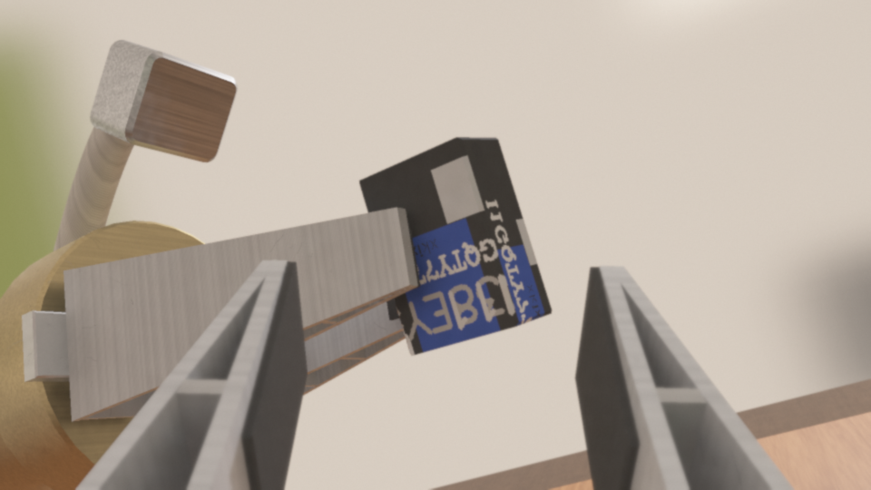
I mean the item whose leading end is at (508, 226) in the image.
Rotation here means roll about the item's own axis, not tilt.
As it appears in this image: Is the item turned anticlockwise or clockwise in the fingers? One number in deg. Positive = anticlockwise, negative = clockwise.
12.5
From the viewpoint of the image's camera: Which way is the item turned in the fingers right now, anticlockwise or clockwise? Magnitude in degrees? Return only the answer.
anticlockwise, 12.5°
